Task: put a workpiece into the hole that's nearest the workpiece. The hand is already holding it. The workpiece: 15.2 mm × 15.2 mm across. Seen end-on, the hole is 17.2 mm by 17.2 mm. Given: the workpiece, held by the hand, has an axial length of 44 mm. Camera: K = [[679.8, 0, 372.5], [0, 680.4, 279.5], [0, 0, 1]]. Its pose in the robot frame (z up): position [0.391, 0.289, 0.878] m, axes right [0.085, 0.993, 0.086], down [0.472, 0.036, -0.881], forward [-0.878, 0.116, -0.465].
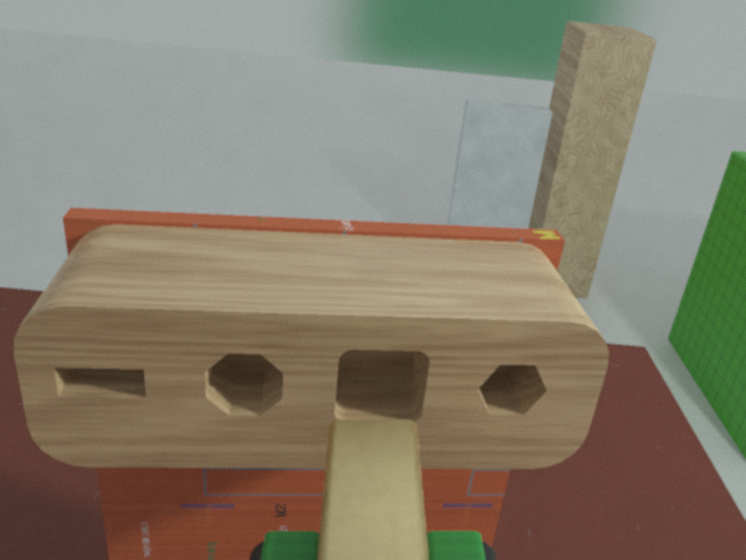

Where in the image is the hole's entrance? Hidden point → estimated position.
[381, 387]

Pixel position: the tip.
[372, 454]

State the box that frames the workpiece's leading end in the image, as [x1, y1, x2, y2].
[328, 419, 417, 486]

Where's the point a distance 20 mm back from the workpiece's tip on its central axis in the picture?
[372, 545]

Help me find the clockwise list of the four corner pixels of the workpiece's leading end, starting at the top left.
[328, 419], [417, 419], [414, 486], [331, 486]

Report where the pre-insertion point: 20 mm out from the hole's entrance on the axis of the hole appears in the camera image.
[393, 462]

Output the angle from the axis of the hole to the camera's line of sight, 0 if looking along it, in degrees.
38 degrees

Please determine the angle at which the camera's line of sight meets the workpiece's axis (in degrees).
41 degrees

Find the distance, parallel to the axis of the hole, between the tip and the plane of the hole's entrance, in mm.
13.3 mm

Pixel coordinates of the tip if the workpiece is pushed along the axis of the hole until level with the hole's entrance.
[367, 406]

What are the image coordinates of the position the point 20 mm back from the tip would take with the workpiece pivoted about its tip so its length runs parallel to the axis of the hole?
[384, 546]

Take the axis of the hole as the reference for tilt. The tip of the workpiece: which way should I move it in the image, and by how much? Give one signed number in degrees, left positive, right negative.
5°

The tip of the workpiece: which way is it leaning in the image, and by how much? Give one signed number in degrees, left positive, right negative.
-5°

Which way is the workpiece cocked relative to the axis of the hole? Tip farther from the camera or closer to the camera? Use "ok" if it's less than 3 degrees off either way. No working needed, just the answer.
ok

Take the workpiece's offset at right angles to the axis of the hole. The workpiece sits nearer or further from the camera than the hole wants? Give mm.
Further, 3.8 mm.

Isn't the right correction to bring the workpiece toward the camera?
Yes

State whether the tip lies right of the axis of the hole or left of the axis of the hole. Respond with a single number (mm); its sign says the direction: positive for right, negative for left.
-3.2

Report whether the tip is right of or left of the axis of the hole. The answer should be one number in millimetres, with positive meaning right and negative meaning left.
-3.2

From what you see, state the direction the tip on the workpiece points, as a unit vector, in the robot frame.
[-1.00, 0.09, -0.02]

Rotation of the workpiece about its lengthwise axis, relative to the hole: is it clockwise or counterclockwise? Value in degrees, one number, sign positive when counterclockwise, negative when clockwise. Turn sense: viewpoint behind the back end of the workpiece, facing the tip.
5

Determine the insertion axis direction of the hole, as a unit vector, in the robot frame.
[-1.00, 0.00, 0.00]

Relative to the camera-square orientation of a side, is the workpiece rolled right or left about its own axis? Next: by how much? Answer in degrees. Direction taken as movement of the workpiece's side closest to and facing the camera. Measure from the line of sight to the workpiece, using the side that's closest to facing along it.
0 degrees
